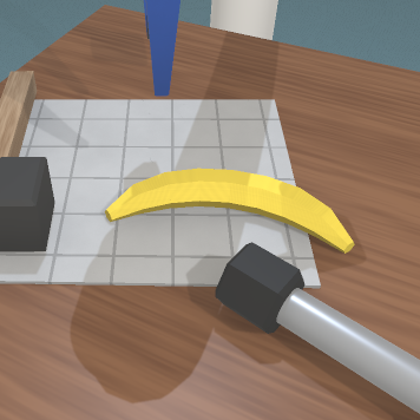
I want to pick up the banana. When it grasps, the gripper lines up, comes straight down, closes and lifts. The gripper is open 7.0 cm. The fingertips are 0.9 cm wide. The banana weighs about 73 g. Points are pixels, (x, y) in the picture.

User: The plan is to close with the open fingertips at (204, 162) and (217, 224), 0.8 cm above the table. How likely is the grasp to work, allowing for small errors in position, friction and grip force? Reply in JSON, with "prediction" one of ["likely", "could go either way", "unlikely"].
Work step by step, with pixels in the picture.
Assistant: Way in: clear.
The fingers overlap it by 1.7 cm from their tips.
Width at the pads: 3.0 cm
Once gripped, the pads press on it about 10° from head-on.
Weight: about 73 g
Center of mass: (228, 197), 1.6 cm horizontally from the middle of where it's gripped
The pads can hold that.
Answer: {"prediction": "likely"}
